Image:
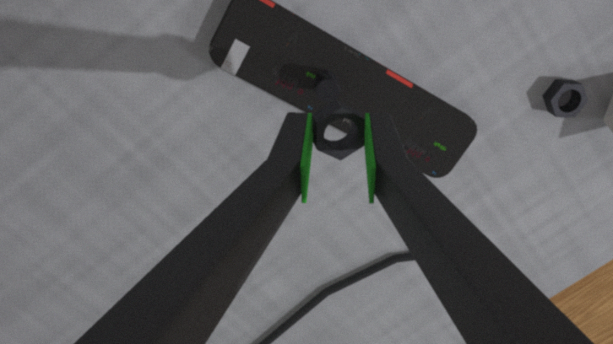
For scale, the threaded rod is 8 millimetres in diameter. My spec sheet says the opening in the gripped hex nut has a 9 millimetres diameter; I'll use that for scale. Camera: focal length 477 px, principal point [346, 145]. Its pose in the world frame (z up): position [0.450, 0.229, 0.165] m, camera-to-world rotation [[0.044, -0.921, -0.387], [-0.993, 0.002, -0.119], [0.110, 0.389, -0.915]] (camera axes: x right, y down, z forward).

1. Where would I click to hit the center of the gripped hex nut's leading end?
[334, 125]

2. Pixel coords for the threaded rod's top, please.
[328, 90]

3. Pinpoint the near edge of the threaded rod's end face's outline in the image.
[325, 79]

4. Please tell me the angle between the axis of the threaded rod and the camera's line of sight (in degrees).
17°

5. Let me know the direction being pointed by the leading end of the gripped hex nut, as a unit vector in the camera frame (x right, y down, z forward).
[-0.26, -0.40, 0.88]

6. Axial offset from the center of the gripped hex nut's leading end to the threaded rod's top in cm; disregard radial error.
2.7 cm

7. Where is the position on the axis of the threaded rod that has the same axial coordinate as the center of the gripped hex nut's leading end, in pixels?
[335, 119]

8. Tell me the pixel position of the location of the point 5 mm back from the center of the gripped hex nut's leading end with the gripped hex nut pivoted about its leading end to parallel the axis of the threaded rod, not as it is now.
[336, 131]

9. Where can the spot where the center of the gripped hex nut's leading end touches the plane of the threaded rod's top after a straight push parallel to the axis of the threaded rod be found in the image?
[327, 96]

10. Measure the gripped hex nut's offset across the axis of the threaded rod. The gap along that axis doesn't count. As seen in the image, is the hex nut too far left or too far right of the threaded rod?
Too far left

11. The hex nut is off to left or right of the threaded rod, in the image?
Left

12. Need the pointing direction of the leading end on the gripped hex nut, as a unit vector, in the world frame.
[0.01, 0.15, -0.99]

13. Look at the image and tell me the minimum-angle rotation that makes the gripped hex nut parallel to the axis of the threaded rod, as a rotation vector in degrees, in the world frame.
[-9, 1, 0]

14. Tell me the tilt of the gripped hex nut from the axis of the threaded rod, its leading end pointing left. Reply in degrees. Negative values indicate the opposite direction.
+8

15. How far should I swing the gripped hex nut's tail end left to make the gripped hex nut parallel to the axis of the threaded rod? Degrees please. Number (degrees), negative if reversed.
+8

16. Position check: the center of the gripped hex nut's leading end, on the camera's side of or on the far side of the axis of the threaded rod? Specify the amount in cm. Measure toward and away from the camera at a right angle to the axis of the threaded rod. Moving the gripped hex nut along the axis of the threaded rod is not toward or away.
Far side, 0.2 cm

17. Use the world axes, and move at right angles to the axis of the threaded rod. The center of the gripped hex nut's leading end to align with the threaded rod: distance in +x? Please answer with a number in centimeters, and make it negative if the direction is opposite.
+0.2
